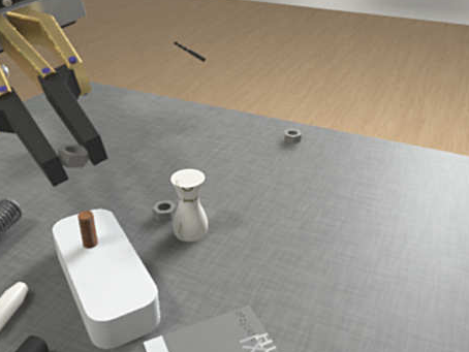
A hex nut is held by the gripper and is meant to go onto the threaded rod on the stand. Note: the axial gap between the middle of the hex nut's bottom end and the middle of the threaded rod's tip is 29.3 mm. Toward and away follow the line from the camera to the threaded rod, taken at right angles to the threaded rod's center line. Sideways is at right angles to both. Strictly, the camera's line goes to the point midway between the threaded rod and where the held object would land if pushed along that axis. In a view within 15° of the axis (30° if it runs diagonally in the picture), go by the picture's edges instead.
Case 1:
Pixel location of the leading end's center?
[72, 162]
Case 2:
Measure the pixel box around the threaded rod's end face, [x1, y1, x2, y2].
[77, 210, 93, 219]
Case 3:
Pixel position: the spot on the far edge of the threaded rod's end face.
[84, 210]
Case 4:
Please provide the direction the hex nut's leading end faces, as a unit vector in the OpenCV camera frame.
[-0.24, 0.92, 0.31]
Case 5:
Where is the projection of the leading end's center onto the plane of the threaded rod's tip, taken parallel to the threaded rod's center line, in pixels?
[81, 211]
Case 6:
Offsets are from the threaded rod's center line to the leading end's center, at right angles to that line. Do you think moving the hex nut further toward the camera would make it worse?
No
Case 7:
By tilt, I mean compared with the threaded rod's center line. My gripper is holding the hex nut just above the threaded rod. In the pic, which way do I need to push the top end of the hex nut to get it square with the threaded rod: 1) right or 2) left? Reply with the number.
2
